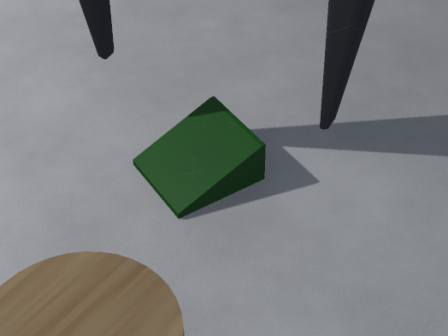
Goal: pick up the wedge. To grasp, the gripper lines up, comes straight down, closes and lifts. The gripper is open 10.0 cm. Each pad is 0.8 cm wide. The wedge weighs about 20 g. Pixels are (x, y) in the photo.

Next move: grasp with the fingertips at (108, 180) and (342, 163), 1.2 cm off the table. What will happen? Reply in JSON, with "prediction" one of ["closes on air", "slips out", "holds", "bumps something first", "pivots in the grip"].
{"prediction": "slips out"}
